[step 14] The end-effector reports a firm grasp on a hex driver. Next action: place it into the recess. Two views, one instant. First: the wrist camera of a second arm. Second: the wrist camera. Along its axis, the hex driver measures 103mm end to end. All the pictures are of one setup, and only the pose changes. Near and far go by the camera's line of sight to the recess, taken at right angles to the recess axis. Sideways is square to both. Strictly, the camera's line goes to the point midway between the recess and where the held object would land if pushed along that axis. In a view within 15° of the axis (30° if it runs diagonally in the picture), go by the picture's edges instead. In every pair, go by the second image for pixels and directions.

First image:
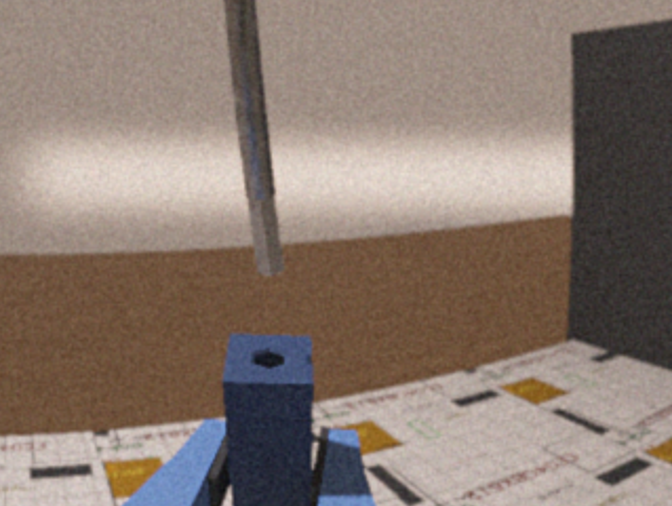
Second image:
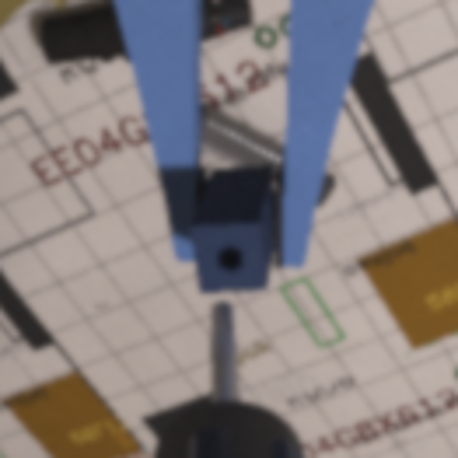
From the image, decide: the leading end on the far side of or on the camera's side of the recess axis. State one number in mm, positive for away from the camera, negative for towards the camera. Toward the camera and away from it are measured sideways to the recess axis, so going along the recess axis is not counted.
3.5

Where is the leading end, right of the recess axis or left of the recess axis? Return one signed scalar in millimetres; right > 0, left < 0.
1.0

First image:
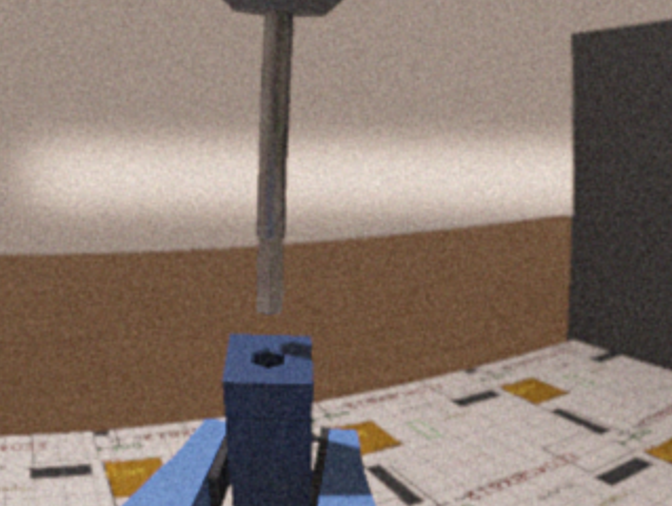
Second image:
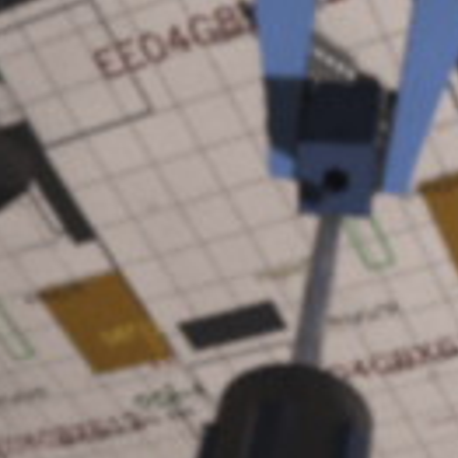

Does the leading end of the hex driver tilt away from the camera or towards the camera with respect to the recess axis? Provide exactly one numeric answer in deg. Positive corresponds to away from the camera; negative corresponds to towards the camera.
-8.0

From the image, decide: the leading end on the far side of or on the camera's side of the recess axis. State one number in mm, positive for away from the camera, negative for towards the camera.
4.0

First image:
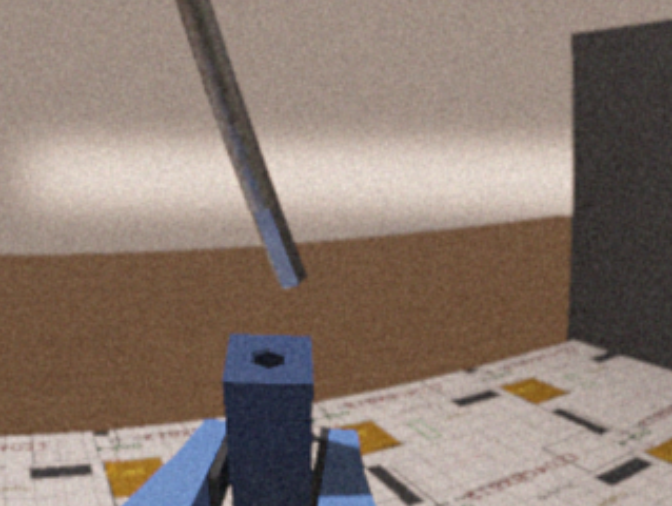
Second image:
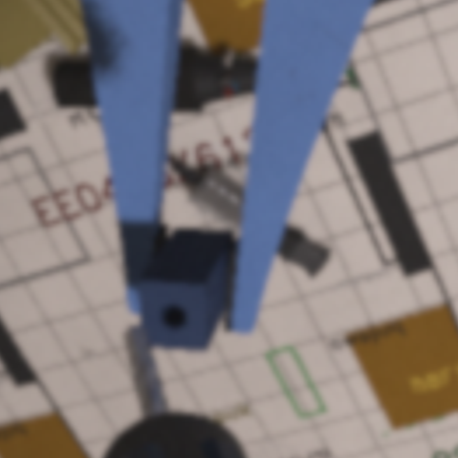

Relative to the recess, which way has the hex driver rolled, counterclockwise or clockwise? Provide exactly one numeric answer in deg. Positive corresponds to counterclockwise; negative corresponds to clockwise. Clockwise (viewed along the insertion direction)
22.0

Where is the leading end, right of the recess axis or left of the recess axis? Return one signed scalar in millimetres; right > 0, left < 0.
-3.5

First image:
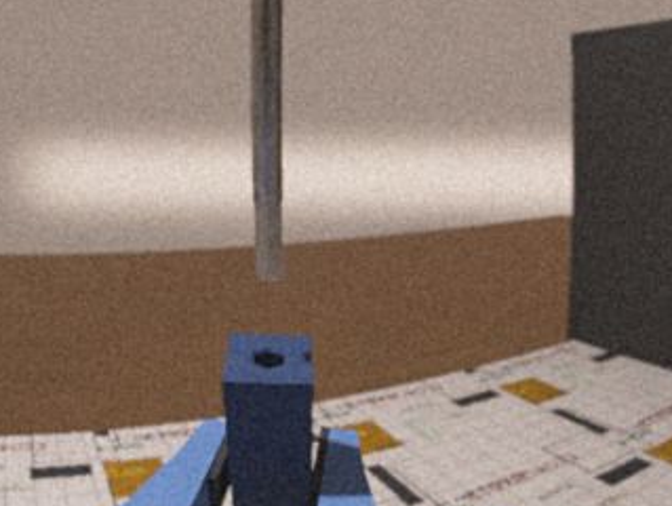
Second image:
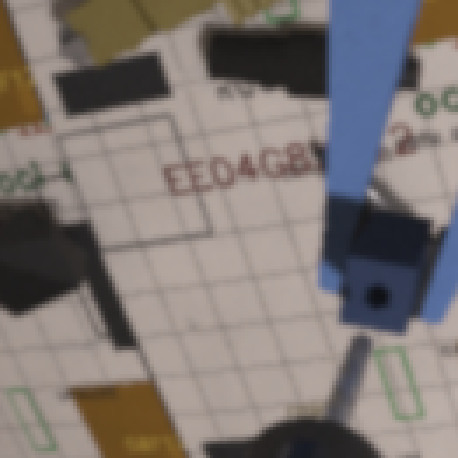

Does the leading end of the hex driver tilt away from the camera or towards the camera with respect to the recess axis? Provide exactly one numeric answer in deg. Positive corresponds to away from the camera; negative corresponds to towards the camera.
-0.7

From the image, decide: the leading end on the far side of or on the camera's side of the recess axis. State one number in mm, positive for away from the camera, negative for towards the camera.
3.9

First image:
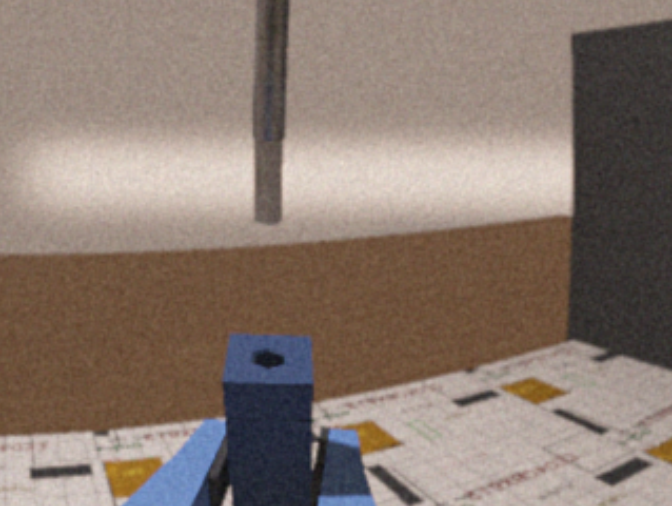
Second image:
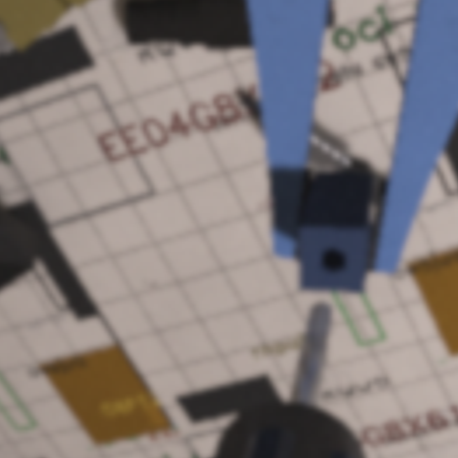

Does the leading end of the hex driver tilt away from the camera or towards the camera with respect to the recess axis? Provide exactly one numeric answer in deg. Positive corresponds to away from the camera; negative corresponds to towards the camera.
0.0

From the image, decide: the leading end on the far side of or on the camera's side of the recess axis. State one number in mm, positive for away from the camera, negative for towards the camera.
0.0

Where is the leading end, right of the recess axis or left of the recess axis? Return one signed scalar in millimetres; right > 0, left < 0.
0.0
